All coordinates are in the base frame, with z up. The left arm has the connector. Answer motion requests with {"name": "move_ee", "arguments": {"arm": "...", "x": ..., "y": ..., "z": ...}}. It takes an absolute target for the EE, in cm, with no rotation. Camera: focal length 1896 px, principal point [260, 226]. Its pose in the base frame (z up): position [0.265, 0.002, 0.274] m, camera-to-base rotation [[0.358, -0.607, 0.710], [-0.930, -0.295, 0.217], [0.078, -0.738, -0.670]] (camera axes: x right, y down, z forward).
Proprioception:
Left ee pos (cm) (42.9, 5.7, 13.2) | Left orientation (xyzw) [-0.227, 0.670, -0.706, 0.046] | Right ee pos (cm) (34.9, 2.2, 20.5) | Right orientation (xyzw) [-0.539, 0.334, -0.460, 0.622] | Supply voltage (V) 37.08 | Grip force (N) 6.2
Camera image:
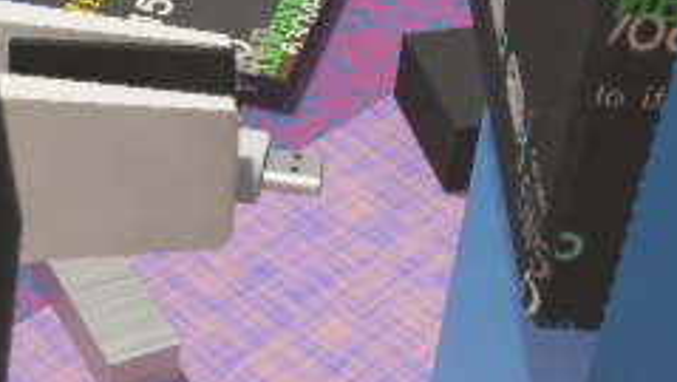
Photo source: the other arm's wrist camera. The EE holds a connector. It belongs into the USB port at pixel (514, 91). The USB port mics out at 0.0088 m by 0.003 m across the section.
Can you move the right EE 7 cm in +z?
{"name": "move_ee", "arguments": {"arm": "right", "x": 34.9, "y": 2.2, "z": 27.5}}
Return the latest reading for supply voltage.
37.08 V
